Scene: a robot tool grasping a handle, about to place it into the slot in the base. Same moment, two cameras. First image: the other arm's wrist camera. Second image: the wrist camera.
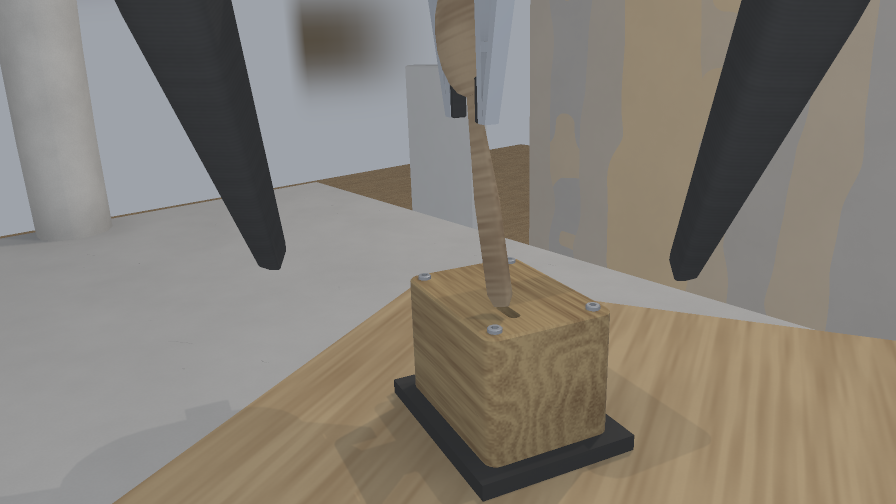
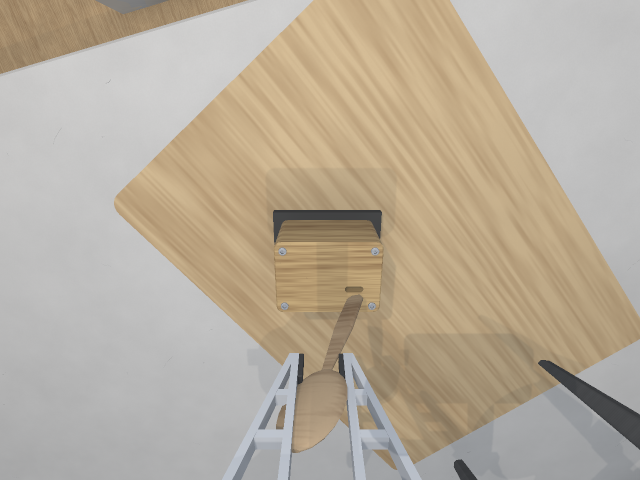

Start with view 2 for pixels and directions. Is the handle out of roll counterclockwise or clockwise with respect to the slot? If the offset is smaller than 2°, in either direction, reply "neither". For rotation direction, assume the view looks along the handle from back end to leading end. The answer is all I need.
counterclockwise
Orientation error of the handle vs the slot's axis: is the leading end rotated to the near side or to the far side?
far side
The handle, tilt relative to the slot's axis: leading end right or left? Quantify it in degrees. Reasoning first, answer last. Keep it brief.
Leading end at [356, 296]
50 mm back along its center line: [337, 342]
If it were straight, that would be at [366, 346]
The difference has a component of 27.1 px left
At about 1.99 px/mm, that's 27.1 / 1.99 = 13.6 mm
Its back end leans asin(13.6 / 50) = 16° that way, so its leading end points right
=> right, 16°
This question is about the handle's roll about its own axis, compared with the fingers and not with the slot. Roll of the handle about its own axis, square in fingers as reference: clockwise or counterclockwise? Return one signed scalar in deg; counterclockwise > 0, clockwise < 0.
18
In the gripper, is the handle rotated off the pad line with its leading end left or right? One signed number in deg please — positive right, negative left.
16
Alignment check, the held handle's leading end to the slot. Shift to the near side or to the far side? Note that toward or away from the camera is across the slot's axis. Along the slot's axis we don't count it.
near side
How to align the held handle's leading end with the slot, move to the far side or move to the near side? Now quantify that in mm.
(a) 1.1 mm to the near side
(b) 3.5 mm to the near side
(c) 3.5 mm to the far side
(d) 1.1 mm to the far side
b
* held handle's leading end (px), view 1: [501, 306]
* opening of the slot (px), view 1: [508, 311]
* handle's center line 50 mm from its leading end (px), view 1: [481, 159]
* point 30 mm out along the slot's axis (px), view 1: [507, 227]
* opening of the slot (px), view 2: [354, 289]
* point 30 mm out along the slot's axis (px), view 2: [359, 315]
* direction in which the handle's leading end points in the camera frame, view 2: [0.28, -0.32, 0.91]
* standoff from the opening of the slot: 3.1 mm
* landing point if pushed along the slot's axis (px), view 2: [355, 294]
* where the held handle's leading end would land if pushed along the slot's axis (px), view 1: [501, 314]
